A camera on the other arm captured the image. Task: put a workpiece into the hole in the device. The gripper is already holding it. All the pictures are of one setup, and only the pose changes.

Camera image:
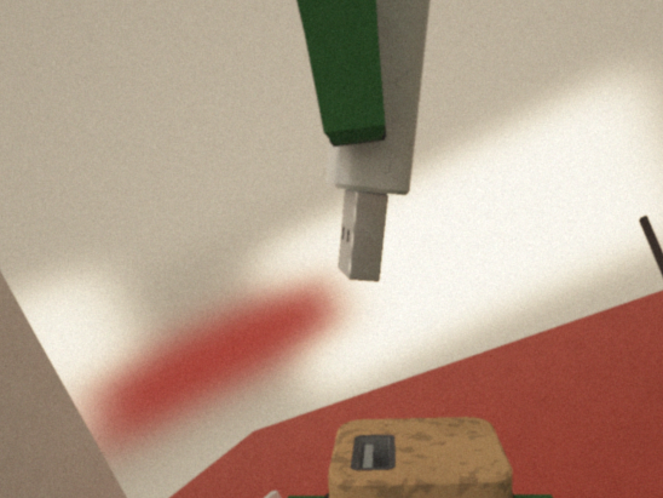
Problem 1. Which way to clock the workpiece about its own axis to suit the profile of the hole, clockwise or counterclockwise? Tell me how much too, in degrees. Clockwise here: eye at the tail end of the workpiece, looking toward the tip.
Clockwise, 11 degrees

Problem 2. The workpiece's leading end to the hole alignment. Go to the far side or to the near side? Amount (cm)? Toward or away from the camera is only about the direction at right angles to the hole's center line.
Far side, 0.19 cm

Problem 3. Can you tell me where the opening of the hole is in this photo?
(373, 451)

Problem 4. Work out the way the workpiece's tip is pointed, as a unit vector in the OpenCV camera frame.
[-0.11, 0.98, 0.17]

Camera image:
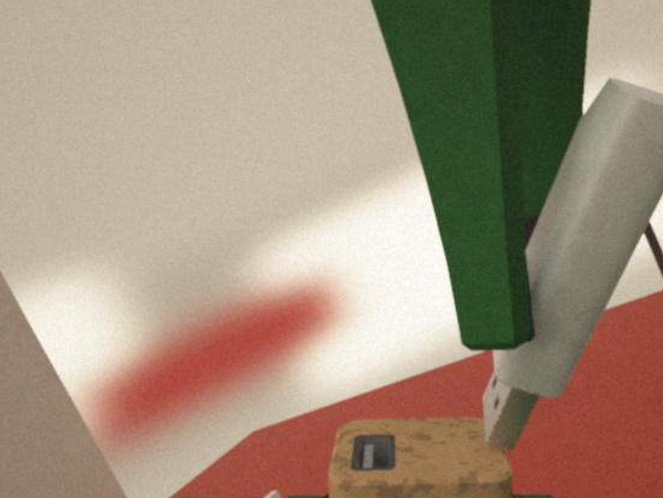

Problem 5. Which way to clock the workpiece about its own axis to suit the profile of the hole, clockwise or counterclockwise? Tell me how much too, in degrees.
Counterclockwise, 3 degrees

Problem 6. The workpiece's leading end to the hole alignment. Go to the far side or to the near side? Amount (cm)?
Near side, 0.53 cm

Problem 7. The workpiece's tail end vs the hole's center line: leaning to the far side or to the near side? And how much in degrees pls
Near side, 20 degrees

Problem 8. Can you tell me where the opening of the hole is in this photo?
(373, 451)

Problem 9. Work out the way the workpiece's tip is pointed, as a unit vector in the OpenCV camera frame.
[-0.27, 0.83, 0.49]

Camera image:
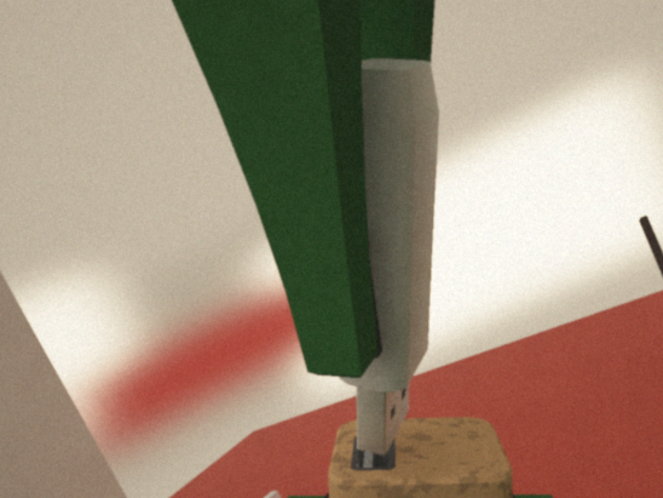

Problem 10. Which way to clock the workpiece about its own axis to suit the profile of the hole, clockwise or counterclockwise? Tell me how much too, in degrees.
Counterclockwise, 19 degrees

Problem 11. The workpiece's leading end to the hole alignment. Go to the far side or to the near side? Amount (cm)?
Near side, 0.05 cm

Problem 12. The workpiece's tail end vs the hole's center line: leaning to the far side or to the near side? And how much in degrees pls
Near side, 16 degrees

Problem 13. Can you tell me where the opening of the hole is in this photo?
(373, 451)

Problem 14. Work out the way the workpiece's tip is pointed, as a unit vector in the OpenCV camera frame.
[-0.02, 0.90, 0.44]

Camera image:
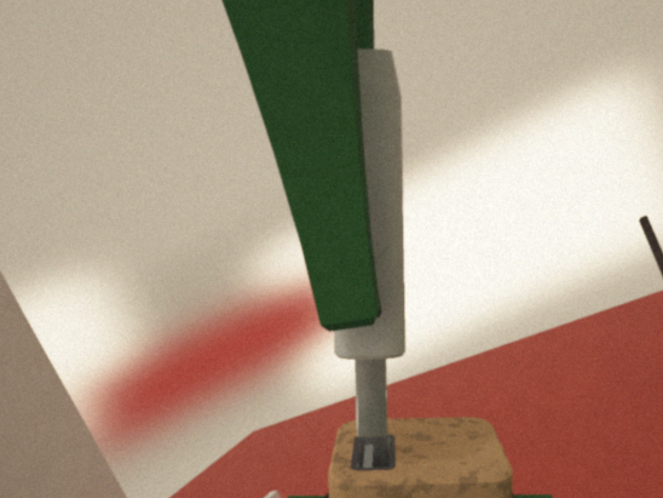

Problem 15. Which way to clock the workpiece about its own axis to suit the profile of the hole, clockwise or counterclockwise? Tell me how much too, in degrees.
0 degrees

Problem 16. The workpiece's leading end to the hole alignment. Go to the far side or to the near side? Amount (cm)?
0.00 cm

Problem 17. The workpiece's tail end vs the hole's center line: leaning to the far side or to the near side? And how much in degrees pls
0 degrees

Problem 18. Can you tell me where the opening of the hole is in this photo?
(373, 451)

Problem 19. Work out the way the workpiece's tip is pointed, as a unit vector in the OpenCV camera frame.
[0.02, 0.98, 0.18]
